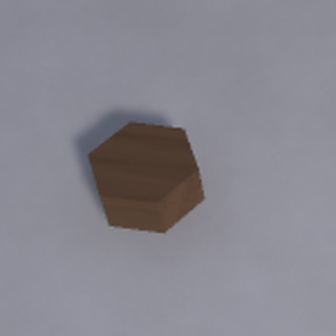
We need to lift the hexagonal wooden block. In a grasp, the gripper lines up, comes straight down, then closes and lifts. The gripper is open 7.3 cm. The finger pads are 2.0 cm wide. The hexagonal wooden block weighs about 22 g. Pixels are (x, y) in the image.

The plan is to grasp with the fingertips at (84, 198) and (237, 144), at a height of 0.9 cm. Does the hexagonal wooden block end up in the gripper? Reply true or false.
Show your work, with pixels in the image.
Way in: clear.
The fingers overlap it by 1.2 cm from their tips.
Width at the pads: 4.4 cm
Once gripped, the pads press on it head-on.
Weight: about 22 g
Center of mass: (146, 177), 0.2 cm horizontally from the middle of where it's gripped
The pads can hold that.
Answer: true
